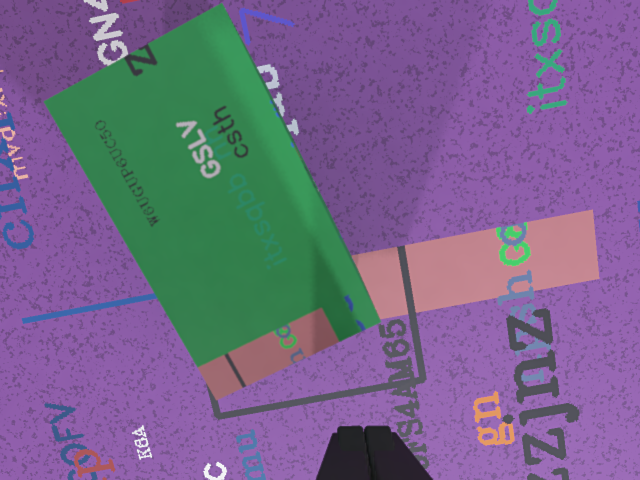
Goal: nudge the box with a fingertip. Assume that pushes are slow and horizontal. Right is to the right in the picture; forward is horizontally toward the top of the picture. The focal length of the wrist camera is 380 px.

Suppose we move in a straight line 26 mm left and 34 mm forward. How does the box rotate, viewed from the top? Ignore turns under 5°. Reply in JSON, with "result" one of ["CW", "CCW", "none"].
{"result": "CW"}

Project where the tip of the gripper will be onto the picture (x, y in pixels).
[260, 308]

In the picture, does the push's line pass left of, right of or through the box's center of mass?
Left of it
